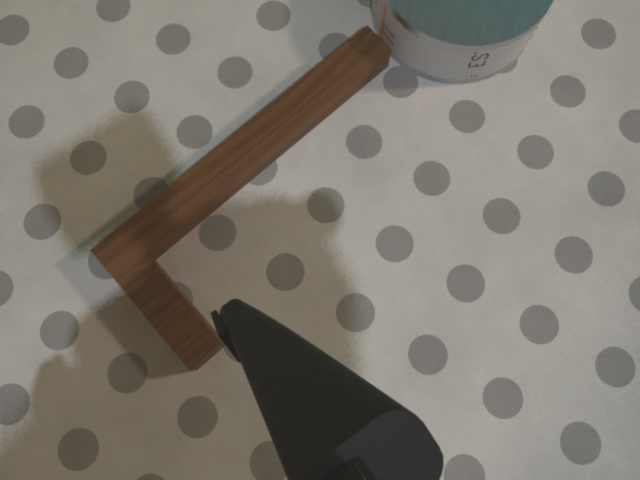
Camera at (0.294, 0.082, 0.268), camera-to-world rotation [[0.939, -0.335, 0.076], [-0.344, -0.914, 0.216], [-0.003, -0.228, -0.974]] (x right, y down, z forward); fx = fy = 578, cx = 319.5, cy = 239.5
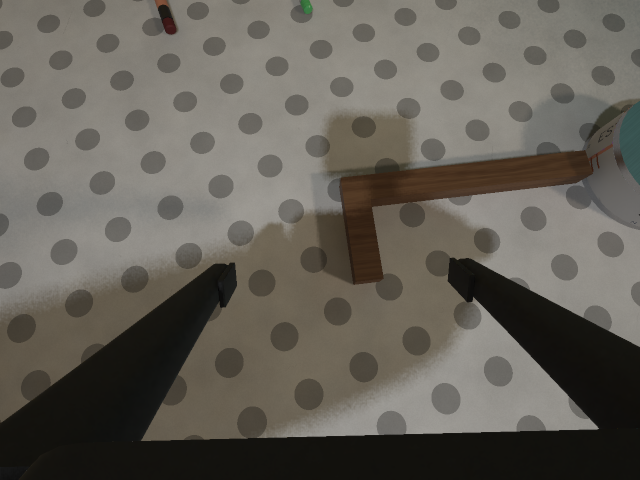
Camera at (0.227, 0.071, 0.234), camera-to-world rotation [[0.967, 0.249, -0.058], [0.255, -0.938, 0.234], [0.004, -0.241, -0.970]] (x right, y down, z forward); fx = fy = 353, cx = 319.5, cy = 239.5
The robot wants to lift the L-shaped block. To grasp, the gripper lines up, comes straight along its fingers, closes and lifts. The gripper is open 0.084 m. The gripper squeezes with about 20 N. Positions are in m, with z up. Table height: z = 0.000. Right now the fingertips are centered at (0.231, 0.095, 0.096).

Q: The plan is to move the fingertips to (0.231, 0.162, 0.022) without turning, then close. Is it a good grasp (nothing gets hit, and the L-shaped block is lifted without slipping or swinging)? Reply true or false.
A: false

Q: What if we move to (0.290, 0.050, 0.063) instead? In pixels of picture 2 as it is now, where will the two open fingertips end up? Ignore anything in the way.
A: (347, 415) and (535, 410)

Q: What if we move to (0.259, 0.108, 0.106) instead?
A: (313, 254) and (539, 250)
